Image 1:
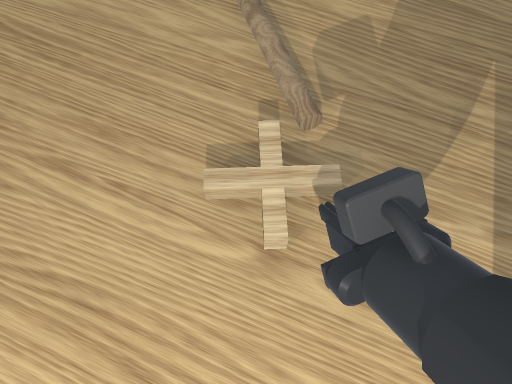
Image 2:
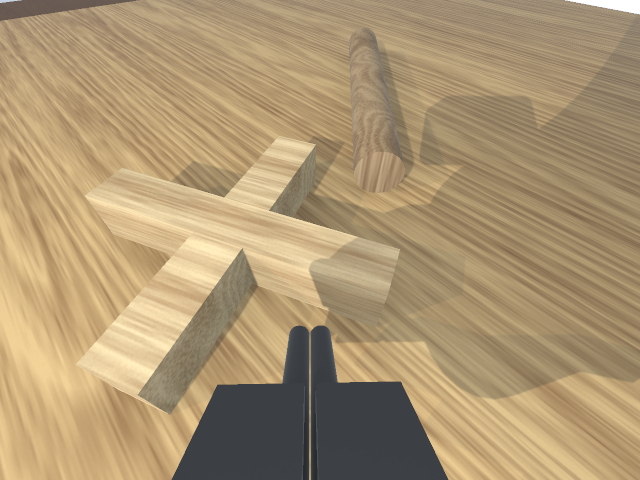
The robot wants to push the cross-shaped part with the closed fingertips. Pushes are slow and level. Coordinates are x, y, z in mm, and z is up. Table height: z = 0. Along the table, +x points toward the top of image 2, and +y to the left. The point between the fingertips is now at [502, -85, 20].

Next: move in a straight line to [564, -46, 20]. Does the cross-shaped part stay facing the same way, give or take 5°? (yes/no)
yes

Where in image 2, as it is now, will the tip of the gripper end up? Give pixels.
[225, 214]

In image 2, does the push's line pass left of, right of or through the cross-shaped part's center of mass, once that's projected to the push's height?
Through it

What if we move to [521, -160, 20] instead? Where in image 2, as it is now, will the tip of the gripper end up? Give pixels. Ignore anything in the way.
[513, 301]

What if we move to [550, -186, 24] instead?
[549, 236]

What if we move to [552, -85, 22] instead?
[312, 232]
